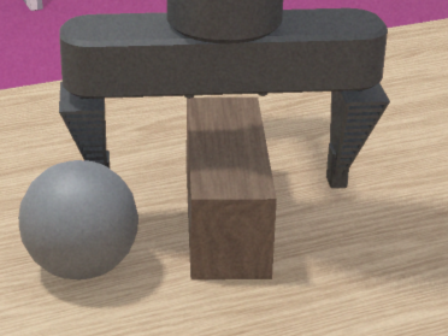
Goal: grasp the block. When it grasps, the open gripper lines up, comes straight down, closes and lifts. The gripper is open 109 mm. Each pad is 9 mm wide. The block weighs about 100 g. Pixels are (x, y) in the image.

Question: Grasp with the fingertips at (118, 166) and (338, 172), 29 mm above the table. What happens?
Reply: It's held firmly, and lifts cleanly.
